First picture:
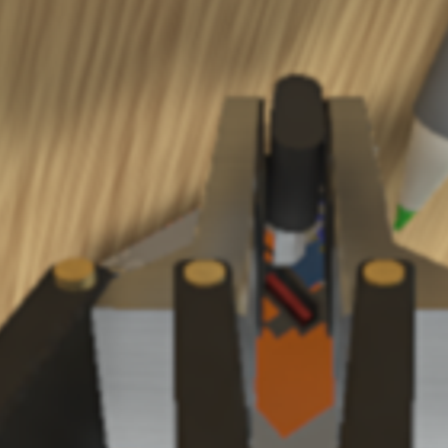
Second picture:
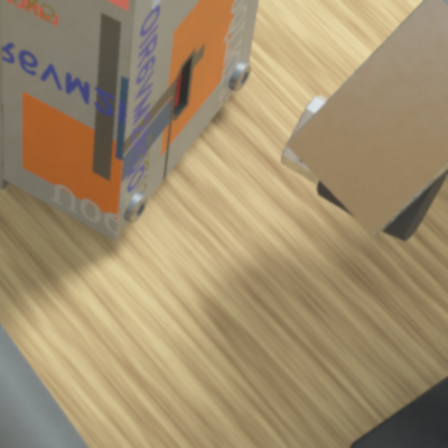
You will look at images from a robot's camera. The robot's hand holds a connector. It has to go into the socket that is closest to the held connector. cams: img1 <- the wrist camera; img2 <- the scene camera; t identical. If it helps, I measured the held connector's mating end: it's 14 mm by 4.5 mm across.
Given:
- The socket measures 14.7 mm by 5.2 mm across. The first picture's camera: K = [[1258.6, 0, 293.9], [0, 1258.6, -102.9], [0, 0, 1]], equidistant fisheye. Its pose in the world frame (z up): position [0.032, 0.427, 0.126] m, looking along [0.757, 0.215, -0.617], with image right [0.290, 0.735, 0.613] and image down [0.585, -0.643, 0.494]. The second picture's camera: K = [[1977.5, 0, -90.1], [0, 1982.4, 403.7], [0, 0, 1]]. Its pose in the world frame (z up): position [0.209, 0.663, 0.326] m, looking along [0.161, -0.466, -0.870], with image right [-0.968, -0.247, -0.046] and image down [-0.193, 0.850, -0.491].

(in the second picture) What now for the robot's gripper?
Swing the connector's back end 3° toward the top of the picture and 2° to the far side, pivoting on its tip. Twist it 38° counterclockwise, as seen from its back end. Move the connector 3.1 mm toward the bottom of the picture and 1.1 mm to the far side. Then slide it straight in.
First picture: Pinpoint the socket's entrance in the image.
(288, 293)
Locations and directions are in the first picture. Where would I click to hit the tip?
(288, 230)
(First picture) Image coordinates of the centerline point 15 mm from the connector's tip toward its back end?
(293, 168)
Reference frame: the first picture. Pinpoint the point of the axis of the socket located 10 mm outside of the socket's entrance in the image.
(288, 261)
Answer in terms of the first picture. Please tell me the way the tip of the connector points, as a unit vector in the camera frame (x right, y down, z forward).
[-0.05, 0.81, 0.59]
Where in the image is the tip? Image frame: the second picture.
(297, 129)
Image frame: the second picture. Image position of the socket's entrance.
(181, 89)
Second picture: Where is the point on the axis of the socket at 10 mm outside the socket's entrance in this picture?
(227, 112)
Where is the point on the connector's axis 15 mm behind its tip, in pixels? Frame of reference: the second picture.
(366, 170)
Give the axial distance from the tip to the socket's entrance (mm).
23.5
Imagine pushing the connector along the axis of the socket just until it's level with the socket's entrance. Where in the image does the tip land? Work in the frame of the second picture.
(188, 73)
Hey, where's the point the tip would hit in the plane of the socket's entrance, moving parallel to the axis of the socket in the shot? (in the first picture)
(289, 309)
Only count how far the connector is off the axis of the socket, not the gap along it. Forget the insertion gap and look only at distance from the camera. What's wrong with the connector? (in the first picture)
Too close to the camera.
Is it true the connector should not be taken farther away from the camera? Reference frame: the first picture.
No
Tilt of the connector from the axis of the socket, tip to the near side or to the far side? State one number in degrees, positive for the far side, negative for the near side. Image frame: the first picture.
-3
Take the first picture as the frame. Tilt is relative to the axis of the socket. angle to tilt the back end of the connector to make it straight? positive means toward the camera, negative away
+3°
